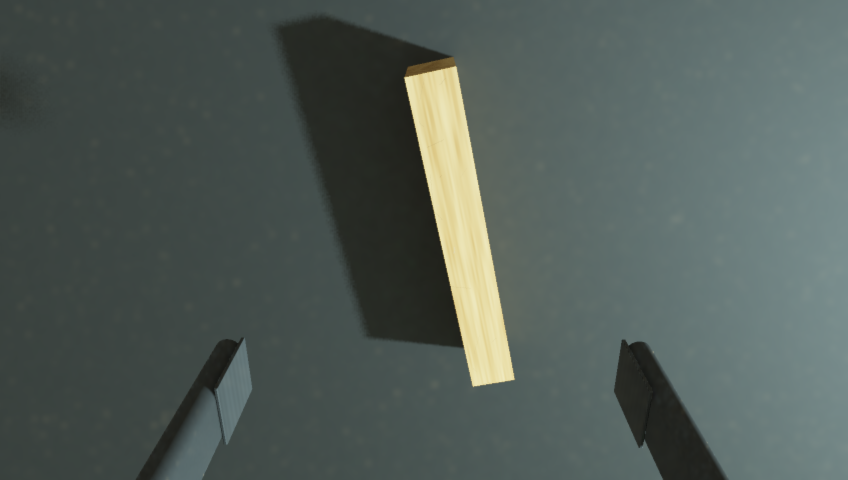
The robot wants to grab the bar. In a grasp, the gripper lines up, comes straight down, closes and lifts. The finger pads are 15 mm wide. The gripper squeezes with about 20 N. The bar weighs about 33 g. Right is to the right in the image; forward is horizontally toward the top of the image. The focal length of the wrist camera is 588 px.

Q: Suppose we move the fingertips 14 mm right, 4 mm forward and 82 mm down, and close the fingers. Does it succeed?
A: Yes

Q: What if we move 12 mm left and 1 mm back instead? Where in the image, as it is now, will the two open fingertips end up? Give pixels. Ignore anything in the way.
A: (202, 367) and (568, 369)
